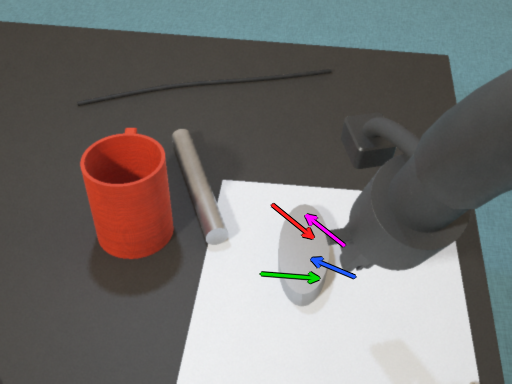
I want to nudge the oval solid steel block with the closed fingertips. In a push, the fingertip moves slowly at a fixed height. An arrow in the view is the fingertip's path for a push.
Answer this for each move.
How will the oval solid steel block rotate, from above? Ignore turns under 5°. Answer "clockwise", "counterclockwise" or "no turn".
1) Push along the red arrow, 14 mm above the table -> clockwise
